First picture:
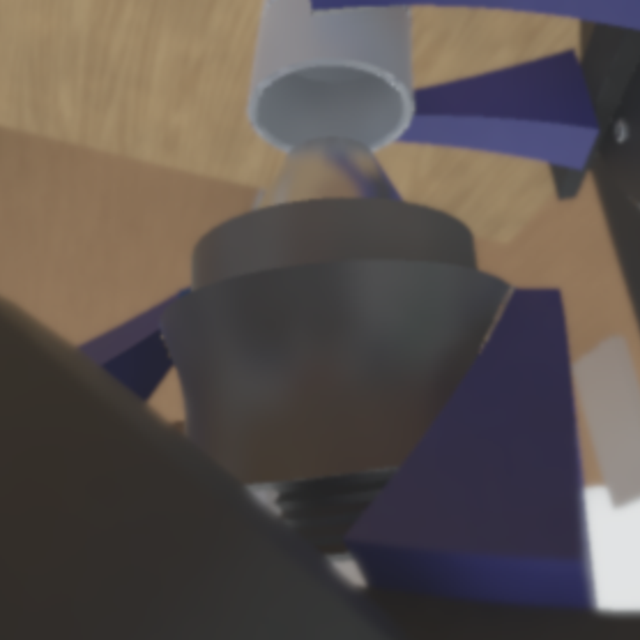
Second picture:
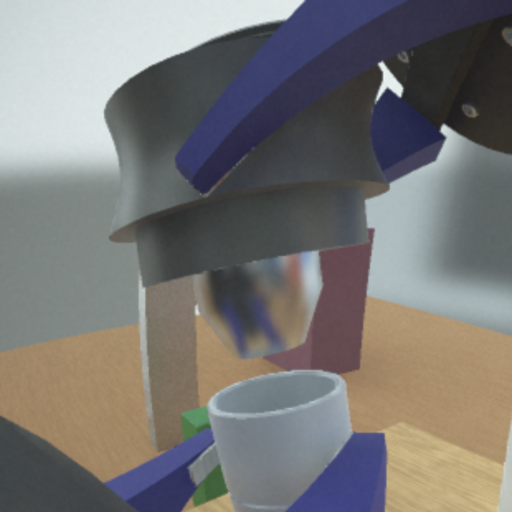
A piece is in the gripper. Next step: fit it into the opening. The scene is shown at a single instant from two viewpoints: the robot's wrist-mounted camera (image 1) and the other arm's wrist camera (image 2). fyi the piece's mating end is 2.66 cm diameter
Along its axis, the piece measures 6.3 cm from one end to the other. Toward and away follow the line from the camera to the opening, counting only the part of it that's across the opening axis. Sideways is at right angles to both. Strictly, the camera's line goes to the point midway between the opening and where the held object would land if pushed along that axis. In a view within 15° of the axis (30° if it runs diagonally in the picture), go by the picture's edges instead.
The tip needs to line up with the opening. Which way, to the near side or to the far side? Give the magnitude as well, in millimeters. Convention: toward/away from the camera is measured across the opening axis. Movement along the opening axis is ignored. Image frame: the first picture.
0.0 mm

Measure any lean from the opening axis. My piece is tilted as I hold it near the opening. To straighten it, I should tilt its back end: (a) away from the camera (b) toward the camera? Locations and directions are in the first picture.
b

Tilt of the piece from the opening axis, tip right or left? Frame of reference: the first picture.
left
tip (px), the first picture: [329, 159]
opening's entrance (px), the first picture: [330, 115]
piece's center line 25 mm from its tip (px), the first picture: [336, 301]
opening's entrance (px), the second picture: [275, 390]
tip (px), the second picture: [269, 348]
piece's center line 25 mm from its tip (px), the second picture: [251, 227]
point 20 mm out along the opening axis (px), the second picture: [263, 295]
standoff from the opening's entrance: 9.1 mm
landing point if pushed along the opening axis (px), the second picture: [275, 390]
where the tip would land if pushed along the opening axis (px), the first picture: [330, 115]
